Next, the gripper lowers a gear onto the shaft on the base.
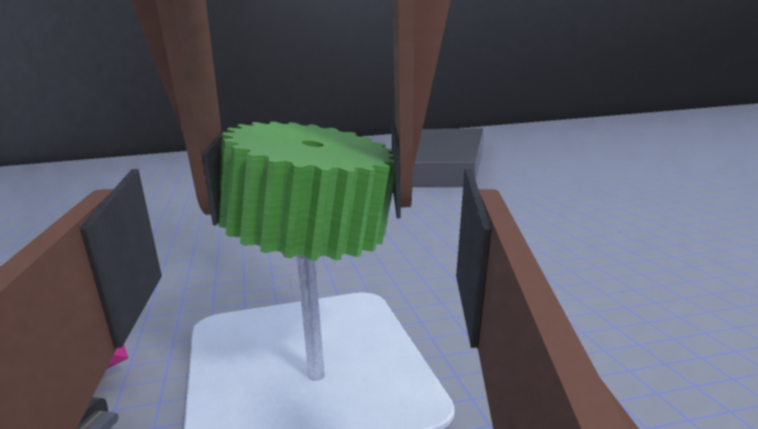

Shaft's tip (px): (305, 255)
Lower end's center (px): (303, 224)
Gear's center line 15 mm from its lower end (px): (309, 172)
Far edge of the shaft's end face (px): (305, 252)
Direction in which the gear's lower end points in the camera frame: [-0.16, 0.92, 0.35]
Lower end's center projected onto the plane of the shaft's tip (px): (306, 259)
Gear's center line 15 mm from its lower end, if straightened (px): (298, 171)
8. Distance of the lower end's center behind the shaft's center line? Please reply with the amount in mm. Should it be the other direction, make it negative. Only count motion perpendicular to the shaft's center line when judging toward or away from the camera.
-3.3
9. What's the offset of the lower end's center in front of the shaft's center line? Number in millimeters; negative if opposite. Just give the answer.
3.3
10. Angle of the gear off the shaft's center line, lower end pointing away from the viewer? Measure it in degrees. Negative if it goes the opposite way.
6
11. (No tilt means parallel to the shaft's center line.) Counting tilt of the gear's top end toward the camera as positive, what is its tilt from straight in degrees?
6°
